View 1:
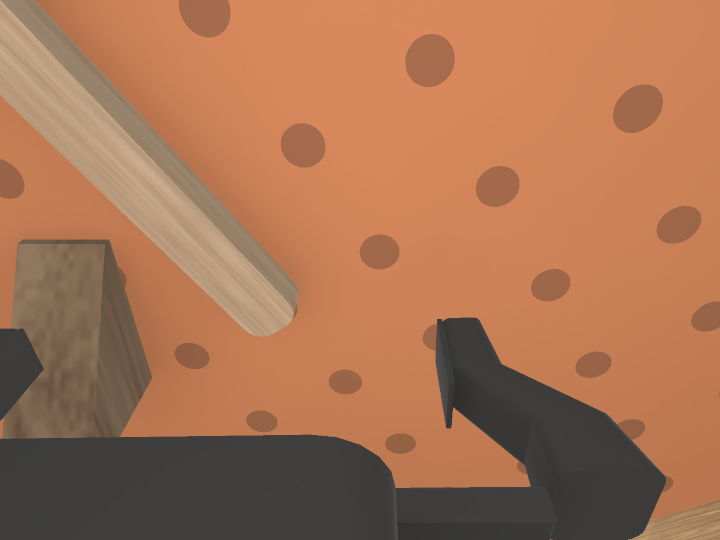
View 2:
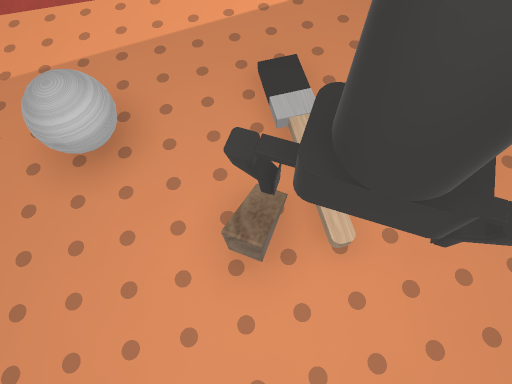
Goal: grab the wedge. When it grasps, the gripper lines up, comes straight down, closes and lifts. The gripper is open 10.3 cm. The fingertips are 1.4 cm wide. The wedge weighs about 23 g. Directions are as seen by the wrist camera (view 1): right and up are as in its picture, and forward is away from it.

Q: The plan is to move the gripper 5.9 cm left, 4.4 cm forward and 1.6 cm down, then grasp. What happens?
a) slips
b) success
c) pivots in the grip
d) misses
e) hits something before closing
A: b
